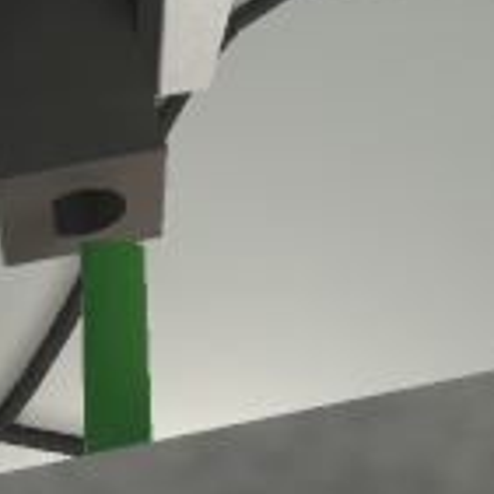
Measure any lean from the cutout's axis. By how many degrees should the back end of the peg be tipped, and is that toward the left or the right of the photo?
12°, toward the right.
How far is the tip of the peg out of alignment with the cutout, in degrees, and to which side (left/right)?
12 degrees, right
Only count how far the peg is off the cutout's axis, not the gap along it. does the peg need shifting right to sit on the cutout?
no
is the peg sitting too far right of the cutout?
yes
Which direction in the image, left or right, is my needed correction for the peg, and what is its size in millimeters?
Left, 1.2 mm
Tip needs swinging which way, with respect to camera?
Away from the camera.
